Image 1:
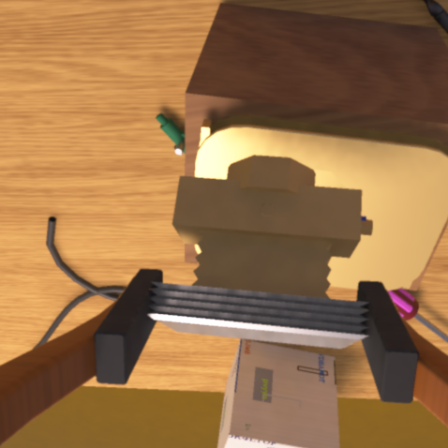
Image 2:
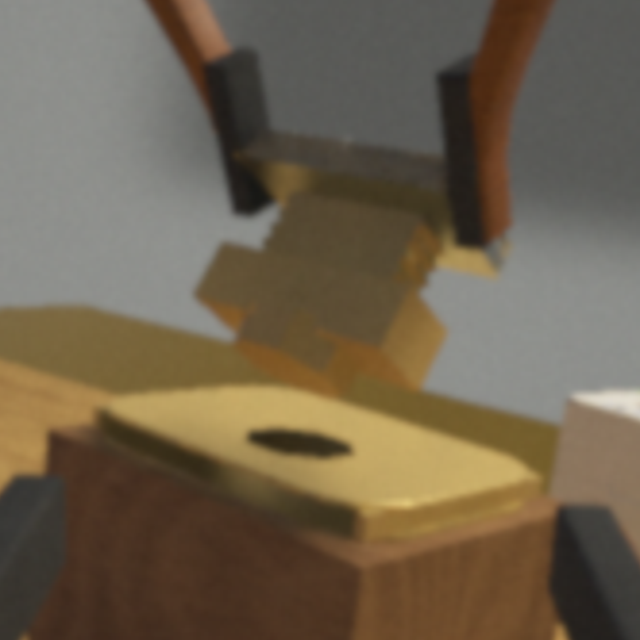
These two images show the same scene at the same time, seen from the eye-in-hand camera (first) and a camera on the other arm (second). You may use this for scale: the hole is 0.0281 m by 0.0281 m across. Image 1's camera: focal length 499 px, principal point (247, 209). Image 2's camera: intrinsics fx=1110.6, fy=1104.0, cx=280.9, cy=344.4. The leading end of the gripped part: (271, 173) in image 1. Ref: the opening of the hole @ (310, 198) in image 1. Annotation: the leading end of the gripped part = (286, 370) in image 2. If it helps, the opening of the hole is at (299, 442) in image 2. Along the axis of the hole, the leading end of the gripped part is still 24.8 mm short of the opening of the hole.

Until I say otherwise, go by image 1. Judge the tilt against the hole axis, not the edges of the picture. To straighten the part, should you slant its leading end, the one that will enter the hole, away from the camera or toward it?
away
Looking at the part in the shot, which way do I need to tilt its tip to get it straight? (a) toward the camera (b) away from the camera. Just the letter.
b
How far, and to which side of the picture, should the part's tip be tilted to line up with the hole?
3° to the left
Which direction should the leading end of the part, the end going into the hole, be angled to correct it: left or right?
left
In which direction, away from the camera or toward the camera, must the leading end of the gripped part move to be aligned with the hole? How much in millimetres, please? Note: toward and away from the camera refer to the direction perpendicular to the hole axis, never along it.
29.8 mm away
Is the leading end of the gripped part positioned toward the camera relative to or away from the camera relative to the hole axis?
toward
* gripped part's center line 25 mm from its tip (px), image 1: (264, 247)
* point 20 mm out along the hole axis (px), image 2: (309, 368)
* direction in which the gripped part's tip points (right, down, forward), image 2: [-0.45, 0.86, -0.24]
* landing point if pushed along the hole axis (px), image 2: (272, 474)
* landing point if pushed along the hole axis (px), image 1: (275, 133)
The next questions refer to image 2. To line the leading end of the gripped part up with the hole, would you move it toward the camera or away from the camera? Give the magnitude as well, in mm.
32.5 mm away
